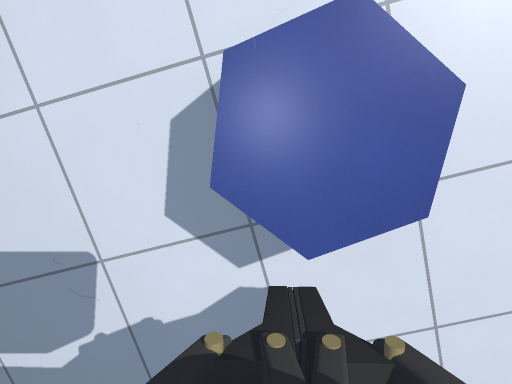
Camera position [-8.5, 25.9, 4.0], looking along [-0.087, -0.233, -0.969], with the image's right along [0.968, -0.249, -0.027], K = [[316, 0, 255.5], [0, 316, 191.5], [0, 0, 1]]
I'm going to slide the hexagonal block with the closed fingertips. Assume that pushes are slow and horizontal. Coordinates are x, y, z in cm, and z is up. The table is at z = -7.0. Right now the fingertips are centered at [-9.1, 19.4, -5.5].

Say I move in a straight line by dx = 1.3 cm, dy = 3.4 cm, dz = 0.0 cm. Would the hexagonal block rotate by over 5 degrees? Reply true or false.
false

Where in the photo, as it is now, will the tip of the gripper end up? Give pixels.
[309, 204]
